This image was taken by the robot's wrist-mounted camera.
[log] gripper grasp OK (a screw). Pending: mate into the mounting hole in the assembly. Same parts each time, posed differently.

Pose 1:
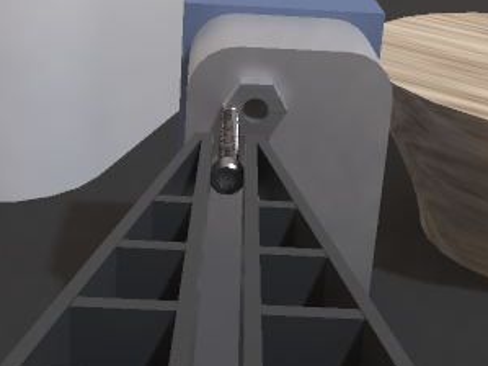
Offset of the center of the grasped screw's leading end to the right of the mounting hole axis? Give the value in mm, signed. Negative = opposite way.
-4.0
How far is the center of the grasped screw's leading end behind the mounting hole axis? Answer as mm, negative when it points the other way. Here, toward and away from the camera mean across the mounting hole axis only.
0.1

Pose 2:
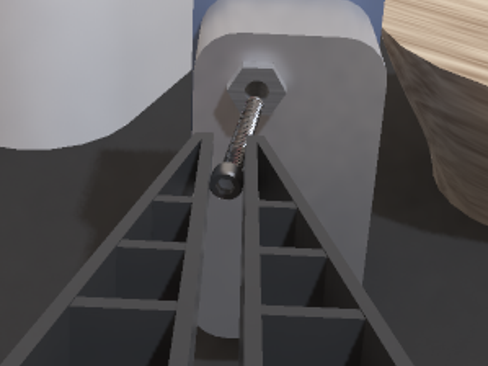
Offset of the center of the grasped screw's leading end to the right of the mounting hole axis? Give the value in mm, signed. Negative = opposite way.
-0.3
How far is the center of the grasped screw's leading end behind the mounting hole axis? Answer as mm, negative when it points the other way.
-3.4

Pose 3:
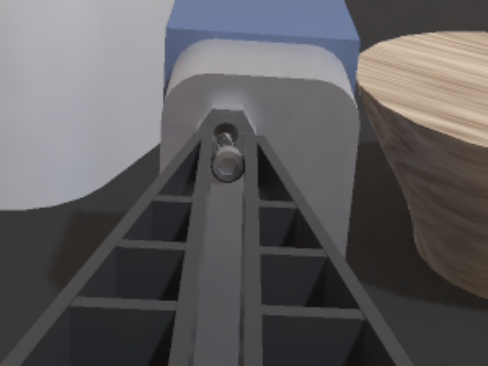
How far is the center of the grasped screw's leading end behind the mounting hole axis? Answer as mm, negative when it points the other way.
-1.4

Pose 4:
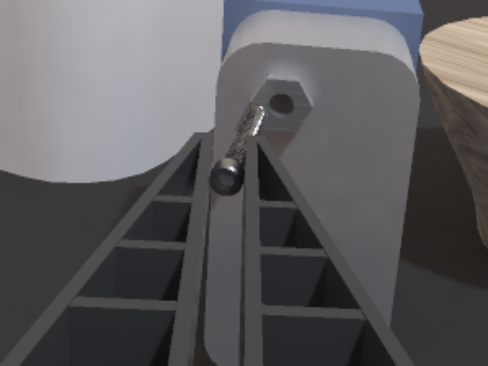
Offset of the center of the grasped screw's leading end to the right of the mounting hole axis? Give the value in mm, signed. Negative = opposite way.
-3.5

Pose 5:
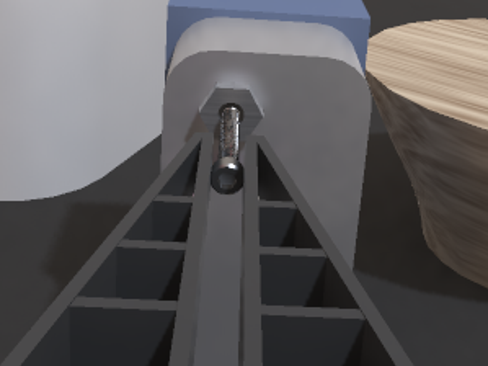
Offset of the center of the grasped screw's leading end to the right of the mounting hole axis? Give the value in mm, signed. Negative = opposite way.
0.0
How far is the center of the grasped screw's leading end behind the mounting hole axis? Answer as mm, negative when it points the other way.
0.0

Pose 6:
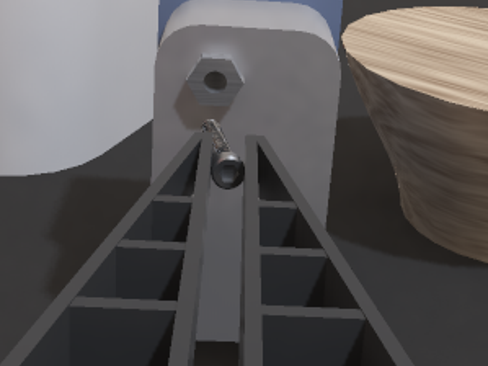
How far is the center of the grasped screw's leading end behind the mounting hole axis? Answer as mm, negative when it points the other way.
1.2

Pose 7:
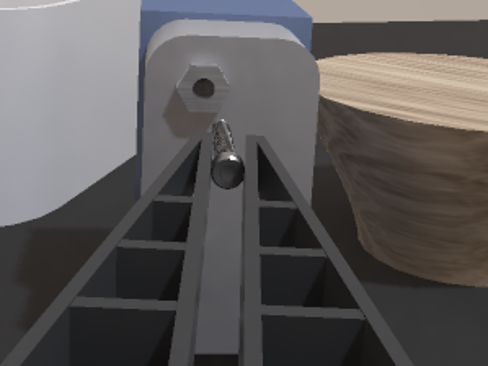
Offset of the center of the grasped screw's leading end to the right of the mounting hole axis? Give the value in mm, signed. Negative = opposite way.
1.2
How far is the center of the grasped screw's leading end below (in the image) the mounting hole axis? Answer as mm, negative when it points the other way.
0.2

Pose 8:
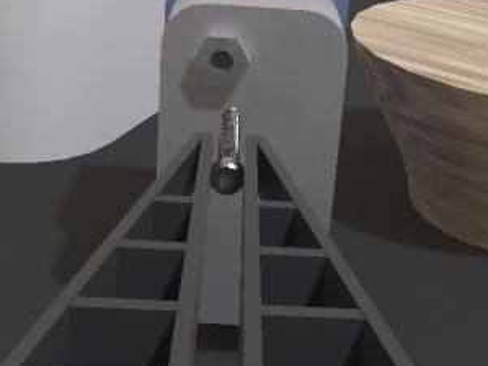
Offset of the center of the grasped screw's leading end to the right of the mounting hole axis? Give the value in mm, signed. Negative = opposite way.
2.7
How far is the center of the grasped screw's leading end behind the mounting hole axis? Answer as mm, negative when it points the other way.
2.6
